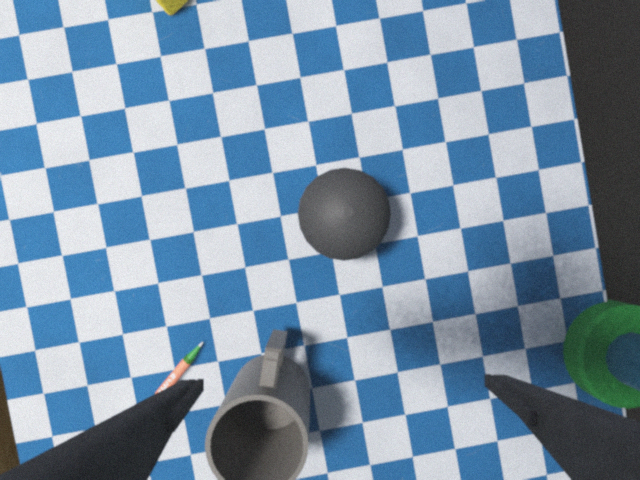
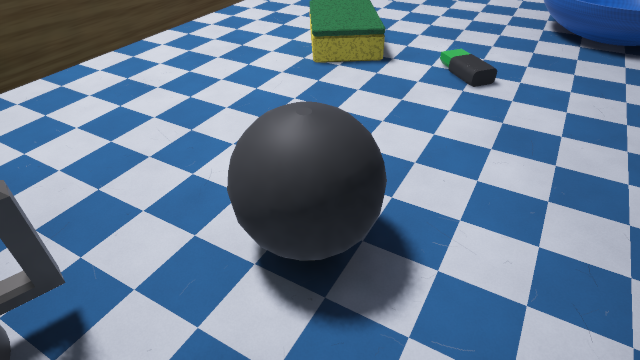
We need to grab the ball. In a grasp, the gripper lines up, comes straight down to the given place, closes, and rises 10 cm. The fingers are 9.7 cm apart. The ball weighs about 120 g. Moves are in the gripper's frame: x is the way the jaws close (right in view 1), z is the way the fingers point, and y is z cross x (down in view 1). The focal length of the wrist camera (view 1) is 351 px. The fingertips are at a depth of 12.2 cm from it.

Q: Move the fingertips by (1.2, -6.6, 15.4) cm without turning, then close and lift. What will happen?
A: It's held firmly, and lifts cleanly.

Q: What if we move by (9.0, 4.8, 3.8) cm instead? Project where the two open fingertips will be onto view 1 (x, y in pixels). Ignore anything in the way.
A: (428, 449) and (636, 446)

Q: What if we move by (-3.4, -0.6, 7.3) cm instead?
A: (183, 316) and (359, 314)
